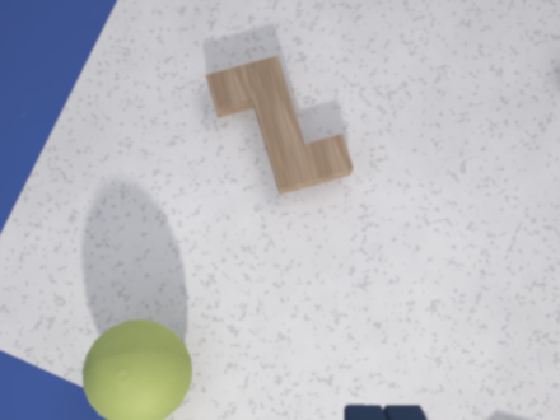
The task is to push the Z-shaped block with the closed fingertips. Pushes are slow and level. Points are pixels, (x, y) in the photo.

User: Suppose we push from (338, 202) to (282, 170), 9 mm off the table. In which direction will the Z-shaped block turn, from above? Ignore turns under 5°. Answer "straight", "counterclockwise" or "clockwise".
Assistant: clockwise
